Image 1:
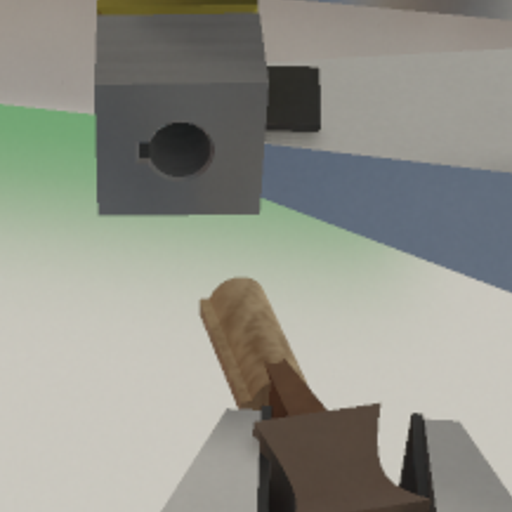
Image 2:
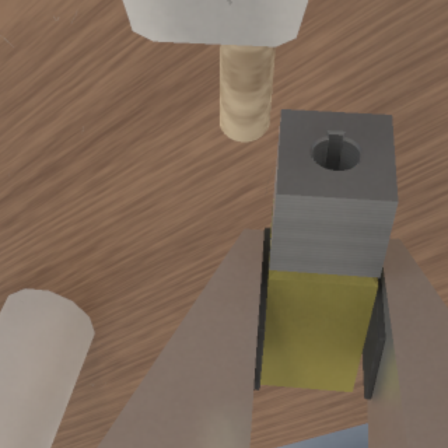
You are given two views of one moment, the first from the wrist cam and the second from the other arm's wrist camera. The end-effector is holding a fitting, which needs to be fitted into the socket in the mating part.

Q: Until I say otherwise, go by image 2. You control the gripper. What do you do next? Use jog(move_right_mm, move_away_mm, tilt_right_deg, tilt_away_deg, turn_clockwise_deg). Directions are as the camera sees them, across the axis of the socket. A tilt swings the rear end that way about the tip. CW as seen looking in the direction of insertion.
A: jog(10.7, 5.6, -1, 12, 0)
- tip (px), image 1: (235, 299)
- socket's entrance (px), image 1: (179, 151)
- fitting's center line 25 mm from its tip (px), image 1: (315, 480)
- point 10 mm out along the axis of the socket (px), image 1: (182, 213)
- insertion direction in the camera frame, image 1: [0.02, -0.72, 0.70]
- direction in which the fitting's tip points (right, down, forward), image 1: [-0.19, -0.70, 0.69]
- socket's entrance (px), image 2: (336, 152)
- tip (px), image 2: (244, 123)
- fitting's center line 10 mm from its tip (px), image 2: (247, 58)
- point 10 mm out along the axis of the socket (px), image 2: (347, 83)
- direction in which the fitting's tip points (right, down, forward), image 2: [0.05, 0.46, 0.88]
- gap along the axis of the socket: 7.9 mm
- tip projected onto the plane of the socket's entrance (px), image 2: (241, 177)
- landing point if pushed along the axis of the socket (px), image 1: (231, 250)
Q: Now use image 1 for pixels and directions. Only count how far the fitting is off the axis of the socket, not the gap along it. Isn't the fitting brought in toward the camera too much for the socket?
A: No
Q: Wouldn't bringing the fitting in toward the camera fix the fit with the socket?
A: Yes
